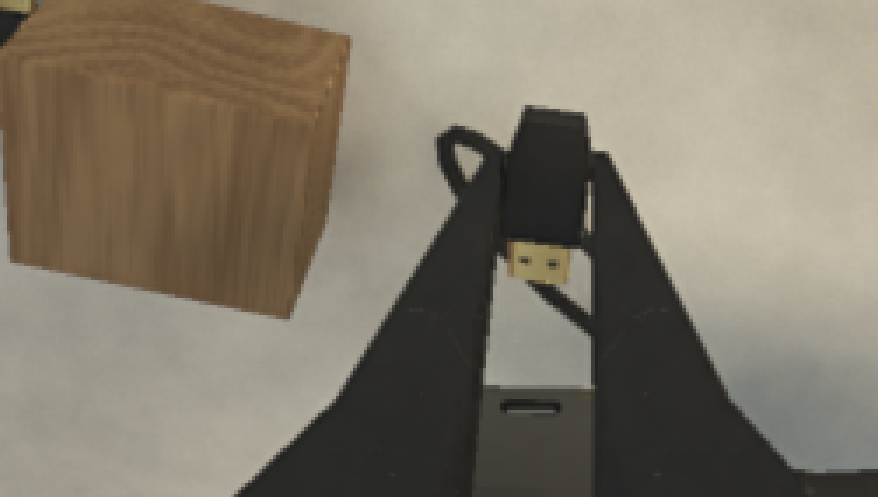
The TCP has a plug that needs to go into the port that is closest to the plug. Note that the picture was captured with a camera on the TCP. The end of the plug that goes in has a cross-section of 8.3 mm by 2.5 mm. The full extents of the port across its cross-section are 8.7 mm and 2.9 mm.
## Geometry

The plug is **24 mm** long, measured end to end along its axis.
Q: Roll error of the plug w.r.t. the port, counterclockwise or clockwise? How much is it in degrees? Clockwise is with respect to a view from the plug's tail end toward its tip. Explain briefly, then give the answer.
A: Across its tip, its midline runs from (507, 272) to (568, 281)
Matched to the port, that would run from (507, 274) to (568, 279)
So it's rolled about 5° clockwise
Answer: clockwise, 5°
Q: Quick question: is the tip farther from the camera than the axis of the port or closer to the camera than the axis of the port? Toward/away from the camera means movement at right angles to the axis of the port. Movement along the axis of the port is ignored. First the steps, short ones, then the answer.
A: Tip at (537, 277), port at (530, 406)
Gap along the axis ≈ 19.2 mm
Pushed straight in, it lands at (536, 386)
Its miss has a component of 19.8 px farther from the camera
Scale that way ≈ 4.8 px/mm
Offset = 19.8 / 4.8 = 4.1 mm
Answer: farther
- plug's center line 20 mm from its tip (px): (550, 147)
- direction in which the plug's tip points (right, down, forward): [-0.11, 0.85, 0.52]
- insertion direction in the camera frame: [-0.03, 0.85, 0.53]
